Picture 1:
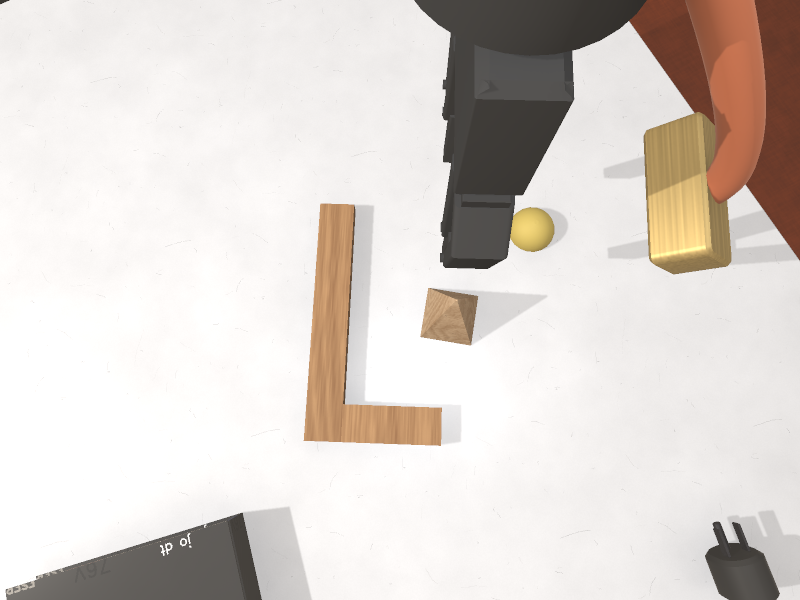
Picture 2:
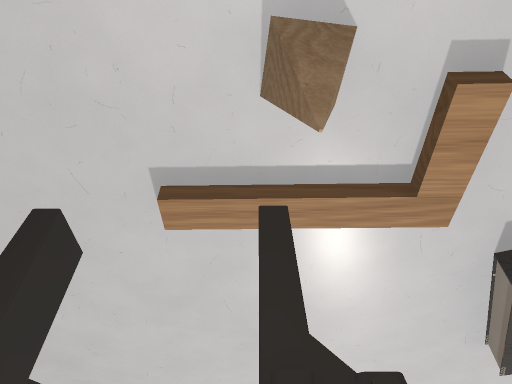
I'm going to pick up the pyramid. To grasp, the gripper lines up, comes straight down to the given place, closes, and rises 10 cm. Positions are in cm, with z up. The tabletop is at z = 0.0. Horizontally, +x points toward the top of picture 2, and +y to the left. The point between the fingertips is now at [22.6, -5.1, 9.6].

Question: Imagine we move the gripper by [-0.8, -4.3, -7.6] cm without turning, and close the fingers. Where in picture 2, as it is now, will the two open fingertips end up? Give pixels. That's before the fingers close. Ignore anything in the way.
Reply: [243, 111] and [360, 109]

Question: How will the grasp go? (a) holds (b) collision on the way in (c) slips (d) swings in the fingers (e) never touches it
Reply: a
